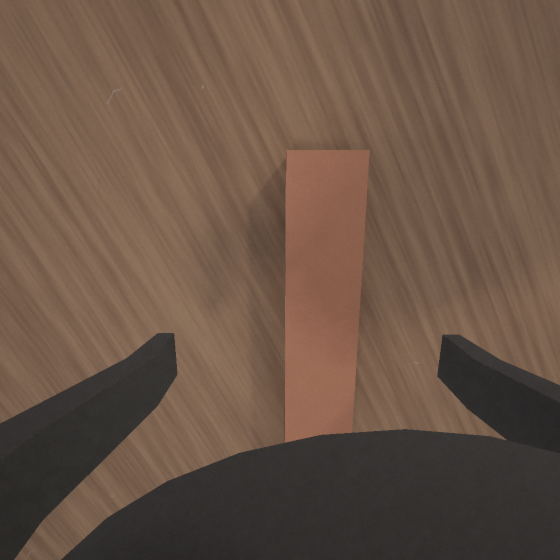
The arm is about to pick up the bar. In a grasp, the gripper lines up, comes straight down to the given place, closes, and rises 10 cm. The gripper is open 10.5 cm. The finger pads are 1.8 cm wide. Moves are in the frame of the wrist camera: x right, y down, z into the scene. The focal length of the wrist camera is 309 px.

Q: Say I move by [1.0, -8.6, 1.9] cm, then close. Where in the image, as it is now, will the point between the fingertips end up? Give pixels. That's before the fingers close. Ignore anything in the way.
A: [325, 159]

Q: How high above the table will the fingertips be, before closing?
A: 0.9 cm

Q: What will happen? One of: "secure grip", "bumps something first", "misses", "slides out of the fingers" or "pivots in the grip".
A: secure grip

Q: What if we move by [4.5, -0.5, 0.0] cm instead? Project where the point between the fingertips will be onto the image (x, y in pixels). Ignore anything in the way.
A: [421, 342]

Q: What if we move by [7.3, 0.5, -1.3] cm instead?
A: [516, 379]

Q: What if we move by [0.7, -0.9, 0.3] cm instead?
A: [325, 330]
